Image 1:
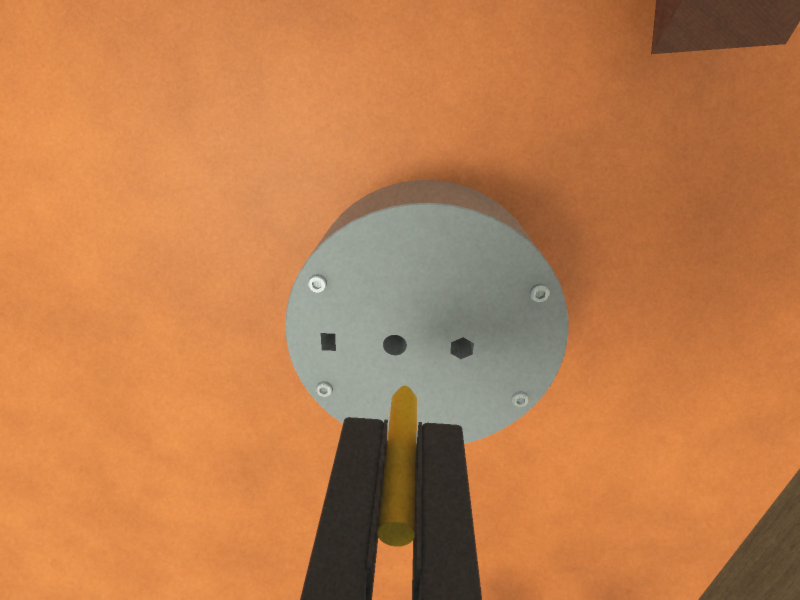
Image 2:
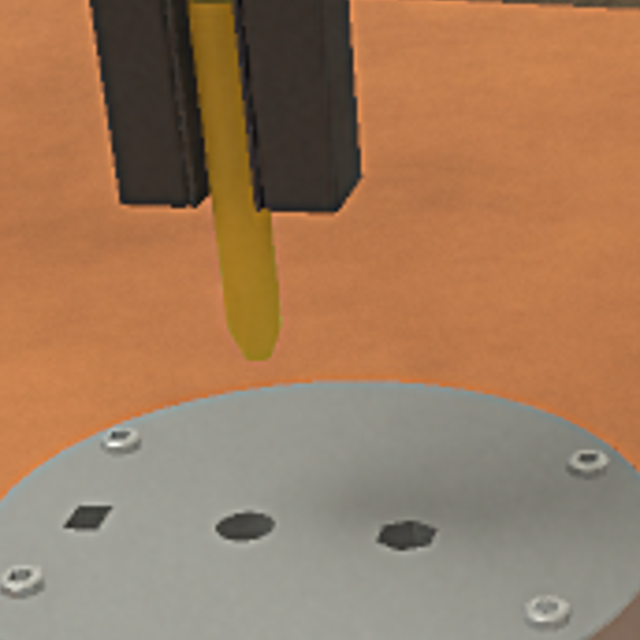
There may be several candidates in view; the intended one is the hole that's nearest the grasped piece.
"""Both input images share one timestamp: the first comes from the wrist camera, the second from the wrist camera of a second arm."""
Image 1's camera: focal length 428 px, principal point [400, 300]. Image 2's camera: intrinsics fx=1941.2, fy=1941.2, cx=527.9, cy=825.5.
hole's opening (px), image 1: [394, 345]
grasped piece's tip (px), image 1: [405, 390]
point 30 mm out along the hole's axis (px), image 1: [389, 395]
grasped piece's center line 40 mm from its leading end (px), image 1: [398, 496]
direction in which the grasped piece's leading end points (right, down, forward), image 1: [0.05, -0.43, 0.90]
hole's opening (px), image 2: [245, 526]
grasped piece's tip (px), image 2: [258, 355]
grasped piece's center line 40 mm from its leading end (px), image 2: [226, 72]
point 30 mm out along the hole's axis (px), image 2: [222, 342]
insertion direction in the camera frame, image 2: [0.02, 0.79, 0.61]
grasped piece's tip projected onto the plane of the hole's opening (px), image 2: [277, 526]
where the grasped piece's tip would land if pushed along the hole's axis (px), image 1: [407, 344]

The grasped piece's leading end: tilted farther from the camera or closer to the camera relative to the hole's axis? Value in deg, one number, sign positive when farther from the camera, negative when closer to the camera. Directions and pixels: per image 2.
0

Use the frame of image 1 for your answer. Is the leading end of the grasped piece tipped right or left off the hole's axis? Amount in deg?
0°
